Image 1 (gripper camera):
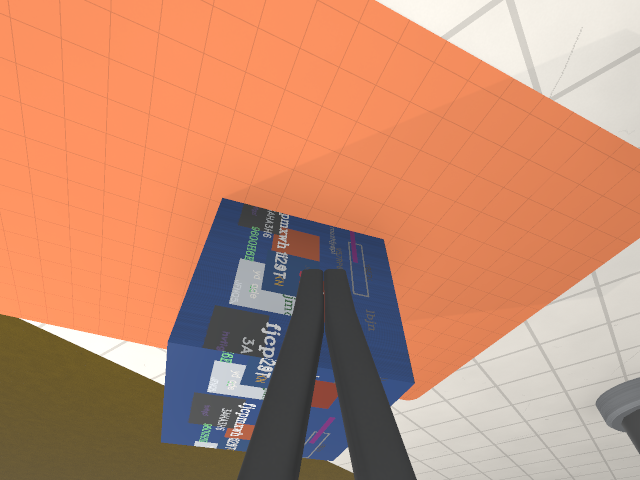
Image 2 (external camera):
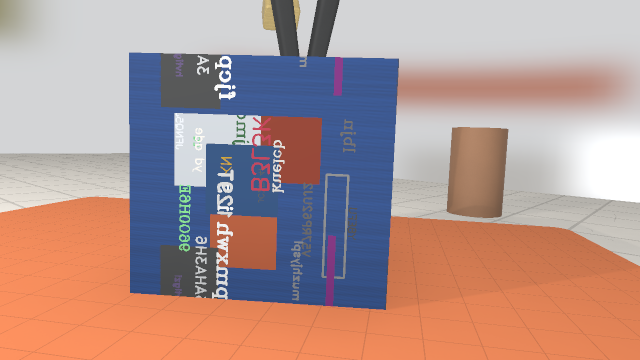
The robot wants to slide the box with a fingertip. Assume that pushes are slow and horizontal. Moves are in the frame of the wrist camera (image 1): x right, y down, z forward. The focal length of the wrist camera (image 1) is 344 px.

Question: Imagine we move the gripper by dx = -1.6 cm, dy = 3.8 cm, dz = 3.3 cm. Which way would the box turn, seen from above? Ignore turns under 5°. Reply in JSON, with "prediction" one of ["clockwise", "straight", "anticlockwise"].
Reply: {"prediction": "straight"}

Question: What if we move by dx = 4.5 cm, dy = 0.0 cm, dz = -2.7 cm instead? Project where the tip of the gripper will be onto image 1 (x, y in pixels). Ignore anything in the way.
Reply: [490, 295]

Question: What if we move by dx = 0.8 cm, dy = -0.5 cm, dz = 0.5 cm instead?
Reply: [346, 268]
